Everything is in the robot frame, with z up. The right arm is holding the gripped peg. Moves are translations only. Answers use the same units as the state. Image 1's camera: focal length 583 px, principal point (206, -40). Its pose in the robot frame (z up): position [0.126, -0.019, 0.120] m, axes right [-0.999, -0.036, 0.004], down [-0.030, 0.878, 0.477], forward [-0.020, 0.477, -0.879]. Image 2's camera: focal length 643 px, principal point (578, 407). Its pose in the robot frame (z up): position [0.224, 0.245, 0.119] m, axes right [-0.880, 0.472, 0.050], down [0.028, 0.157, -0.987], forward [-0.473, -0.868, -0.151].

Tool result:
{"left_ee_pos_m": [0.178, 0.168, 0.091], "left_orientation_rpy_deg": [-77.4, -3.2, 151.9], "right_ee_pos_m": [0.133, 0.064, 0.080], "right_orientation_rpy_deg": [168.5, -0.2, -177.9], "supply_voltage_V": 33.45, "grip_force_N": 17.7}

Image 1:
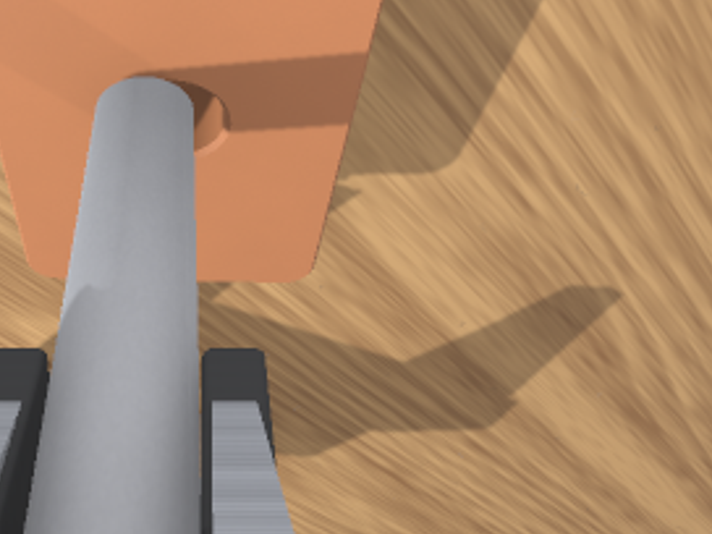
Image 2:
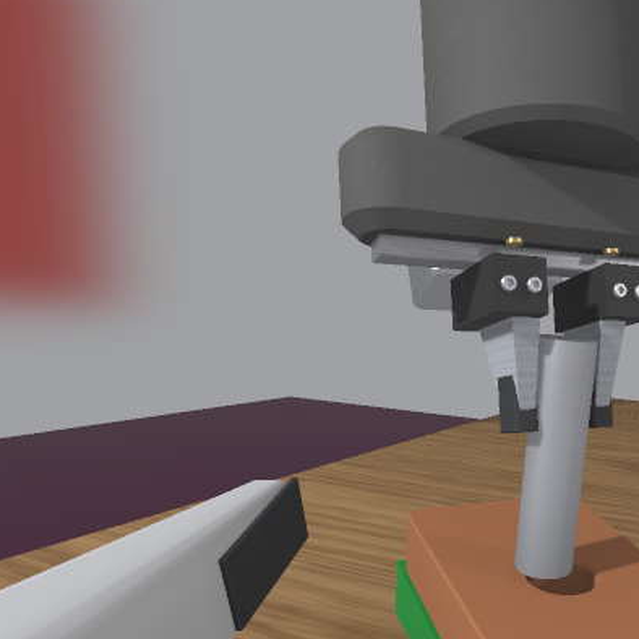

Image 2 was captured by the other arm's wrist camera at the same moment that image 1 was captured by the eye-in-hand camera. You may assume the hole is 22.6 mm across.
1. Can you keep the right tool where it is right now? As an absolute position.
[0.133, 0.064, 0.080]
